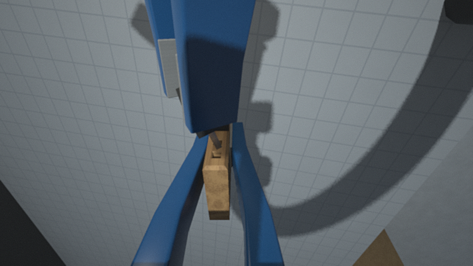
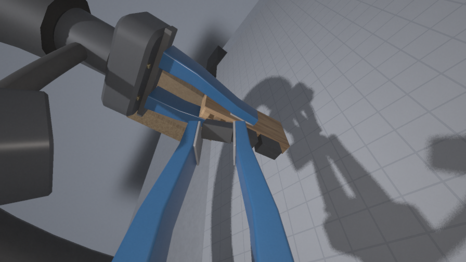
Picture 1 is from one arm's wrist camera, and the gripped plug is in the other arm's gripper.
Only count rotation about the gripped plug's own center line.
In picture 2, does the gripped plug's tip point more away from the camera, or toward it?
Away

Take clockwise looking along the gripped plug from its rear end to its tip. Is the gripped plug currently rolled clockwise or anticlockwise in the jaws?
Clockwise

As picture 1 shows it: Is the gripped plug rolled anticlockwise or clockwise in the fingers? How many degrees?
Clockwise, 9.1°

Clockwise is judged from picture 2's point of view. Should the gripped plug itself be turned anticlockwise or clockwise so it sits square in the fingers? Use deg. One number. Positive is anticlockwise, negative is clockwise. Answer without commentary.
9.1

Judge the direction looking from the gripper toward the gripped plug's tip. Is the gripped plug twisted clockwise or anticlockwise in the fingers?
Clockwise
